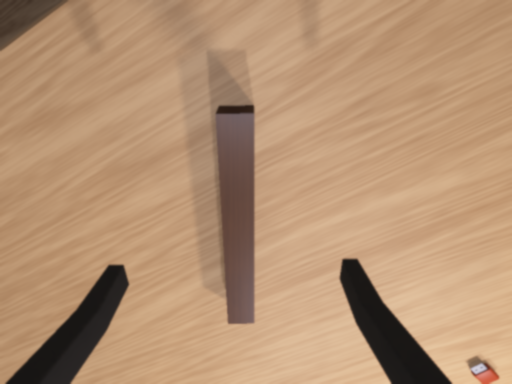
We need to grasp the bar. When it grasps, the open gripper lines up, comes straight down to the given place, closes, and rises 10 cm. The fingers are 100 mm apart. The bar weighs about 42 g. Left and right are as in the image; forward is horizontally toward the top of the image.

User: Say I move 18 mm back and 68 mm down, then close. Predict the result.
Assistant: It's held firmly, and lifts cleanly.

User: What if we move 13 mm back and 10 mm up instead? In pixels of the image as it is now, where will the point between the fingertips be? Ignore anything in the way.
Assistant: (233, 307)

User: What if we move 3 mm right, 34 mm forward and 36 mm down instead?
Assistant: (239, 175)

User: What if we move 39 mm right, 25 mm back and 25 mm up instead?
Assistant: (322, 356)

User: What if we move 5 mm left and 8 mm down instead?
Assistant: (224, 260)

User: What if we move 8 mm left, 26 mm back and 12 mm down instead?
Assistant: (221, 293)

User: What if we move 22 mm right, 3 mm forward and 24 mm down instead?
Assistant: (276, 236)

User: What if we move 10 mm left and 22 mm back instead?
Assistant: (214, 306)
